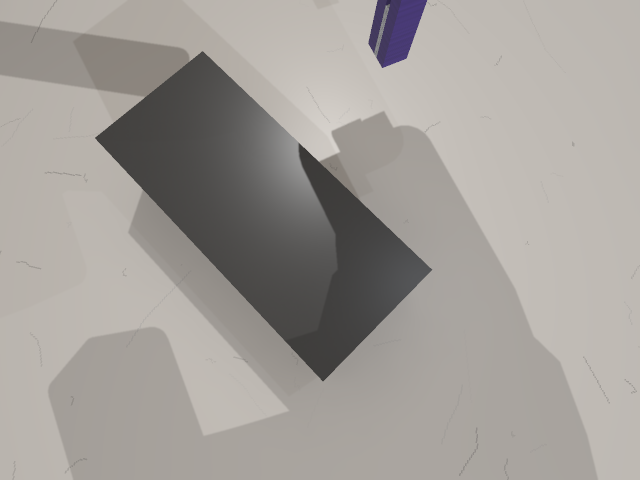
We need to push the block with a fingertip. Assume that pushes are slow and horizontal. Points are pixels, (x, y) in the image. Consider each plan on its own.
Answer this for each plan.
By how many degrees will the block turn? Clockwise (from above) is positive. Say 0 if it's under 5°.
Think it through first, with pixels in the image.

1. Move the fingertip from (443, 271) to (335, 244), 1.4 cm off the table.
Center of mass: (265, 220)
The line of the push goes through the center of mass.
The fingertip meets that side 59° from head-on, so it slides along it, and the force ends up left of the center of mass.
That turns it clockwise.
Answer: 15

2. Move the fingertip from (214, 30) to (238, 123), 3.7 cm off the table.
Center of mass: (265, 220)
The line of the push goes through the center of mass.
The fingertip meets that side 61° from head-on, so it slides along it, and the force ends up right of the center of mass.
That turns it counterclockwise.
Answer: -13

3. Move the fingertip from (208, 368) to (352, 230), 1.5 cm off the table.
Center of mass: (265, 220)
Looking along the push, its line passes 2.6 cm right of the center of mass.
Pushing on the right turns it counterclockwise.
Answer: -47

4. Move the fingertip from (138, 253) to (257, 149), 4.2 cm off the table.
Center of mass: (265, 220)
Looking along the push, its line passes 1.7 cm left of the center of mass.
Pushing on the left turns it clockwise.
Answer: 38

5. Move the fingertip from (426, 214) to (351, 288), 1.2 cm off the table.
Center of mass: (265, 220)
Looking along the push, its line passes 4.2 cm left of the center of mass.
Pushing on the left turns it clockwise.
Answer: 18

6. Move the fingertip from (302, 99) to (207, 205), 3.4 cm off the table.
Center of mass: (265, 220)
Looking along the push, its line passes 1.8 cm right of the center of mass.
Pushing on the right turns it counterclockwise.
Answer: -34

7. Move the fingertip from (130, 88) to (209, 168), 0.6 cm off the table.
Center of mass: (265, 220)
The line of the push goes through the center of mass.
That leaves almost no lever to turn it.
Answer: 0

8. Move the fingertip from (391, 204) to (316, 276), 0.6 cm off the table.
Center of mass: (265, 220)
Looking along the push, its line passes 2.8 cm left of the center of mass.
Pushing on the left turns it clockwise.
Answer: 25
